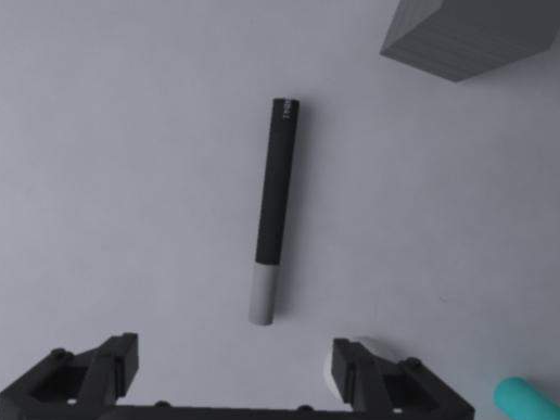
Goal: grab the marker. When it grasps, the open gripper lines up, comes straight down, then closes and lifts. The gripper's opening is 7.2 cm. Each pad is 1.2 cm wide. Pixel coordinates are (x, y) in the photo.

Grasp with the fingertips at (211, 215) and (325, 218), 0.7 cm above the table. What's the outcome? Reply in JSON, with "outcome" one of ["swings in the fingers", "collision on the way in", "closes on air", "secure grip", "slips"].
{"outcome": "secure grip"}
